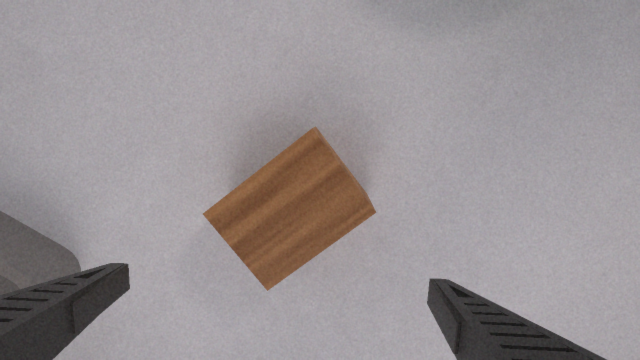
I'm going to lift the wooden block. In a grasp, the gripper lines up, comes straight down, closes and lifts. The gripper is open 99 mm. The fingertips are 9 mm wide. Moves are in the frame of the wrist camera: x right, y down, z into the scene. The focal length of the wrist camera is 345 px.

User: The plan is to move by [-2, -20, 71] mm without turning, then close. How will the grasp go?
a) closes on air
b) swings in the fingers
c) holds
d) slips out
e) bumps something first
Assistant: c

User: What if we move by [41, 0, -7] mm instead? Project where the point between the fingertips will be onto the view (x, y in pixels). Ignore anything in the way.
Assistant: [405, 289]

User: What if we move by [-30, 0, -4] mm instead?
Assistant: [181, 285]

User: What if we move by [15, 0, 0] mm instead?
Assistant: [321, 283]
